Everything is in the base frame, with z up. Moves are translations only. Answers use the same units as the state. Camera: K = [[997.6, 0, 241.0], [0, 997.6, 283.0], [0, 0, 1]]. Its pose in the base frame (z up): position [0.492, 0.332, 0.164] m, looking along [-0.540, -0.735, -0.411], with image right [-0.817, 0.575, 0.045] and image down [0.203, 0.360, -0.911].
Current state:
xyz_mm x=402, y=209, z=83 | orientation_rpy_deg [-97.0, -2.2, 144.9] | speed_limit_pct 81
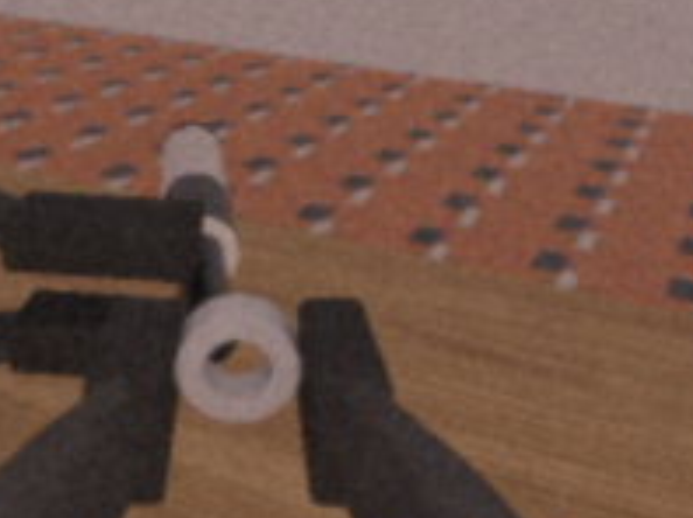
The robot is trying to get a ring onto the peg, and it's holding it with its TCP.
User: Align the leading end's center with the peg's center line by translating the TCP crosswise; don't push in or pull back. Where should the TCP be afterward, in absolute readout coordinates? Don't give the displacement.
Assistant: x=406, y=206, z=82
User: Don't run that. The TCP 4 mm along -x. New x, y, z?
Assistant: x=398, y=209, z=83
